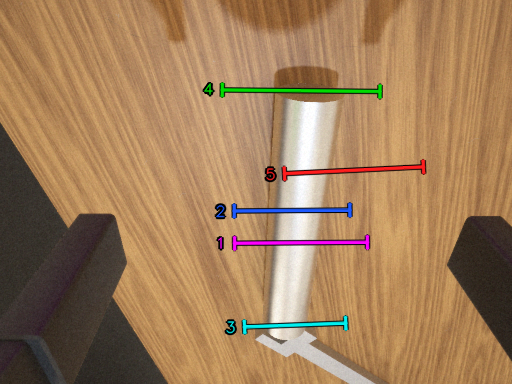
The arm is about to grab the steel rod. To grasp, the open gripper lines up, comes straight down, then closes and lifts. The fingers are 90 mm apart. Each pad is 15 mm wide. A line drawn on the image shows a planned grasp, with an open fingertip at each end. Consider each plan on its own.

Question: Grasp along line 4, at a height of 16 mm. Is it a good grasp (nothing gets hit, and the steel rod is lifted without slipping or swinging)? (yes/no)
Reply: no

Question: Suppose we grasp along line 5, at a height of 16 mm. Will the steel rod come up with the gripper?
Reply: No.
